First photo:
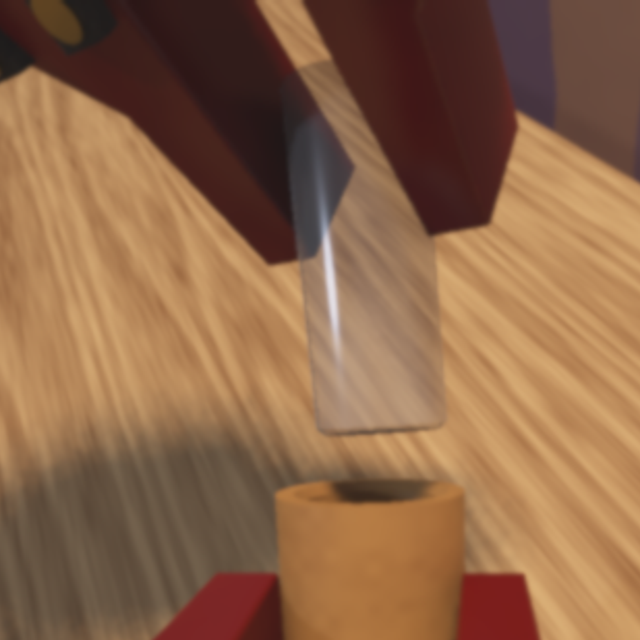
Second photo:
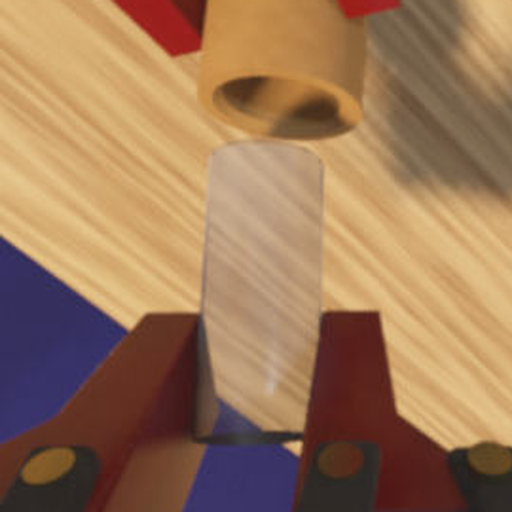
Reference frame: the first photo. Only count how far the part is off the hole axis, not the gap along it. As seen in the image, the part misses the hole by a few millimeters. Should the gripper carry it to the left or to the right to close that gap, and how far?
To the left, 1.8 mm
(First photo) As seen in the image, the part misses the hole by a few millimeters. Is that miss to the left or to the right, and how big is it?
To the right, 1.8 mm
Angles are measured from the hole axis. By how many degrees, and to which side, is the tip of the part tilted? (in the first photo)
3.3° to the right
